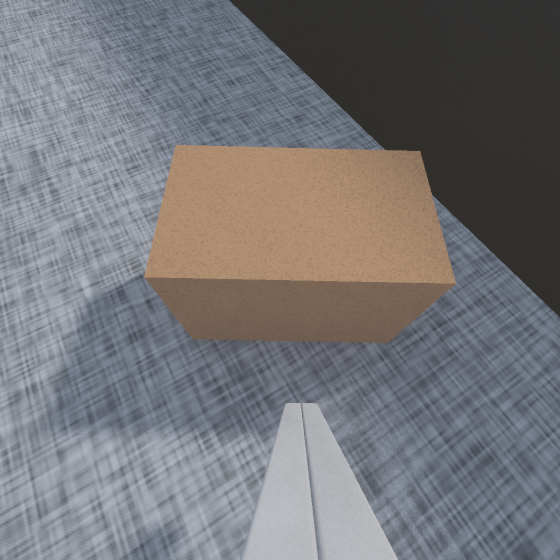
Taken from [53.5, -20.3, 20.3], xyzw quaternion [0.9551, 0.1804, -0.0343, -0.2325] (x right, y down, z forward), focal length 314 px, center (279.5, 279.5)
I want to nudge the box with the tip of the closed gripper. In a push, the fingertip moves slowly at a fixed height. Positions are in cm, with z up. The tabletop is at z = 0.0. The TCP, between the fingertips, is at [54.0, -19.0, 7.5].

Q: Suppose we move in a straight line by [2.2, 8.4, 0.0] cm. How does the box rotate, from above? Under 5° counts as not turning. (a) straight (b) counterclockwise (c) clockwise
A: b

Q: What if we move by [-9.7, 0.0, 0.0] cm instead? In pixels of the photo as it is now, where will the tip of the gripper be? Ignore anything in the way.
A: [83, 320]

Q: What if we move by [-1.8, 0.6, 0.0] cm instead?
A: [260, 378]
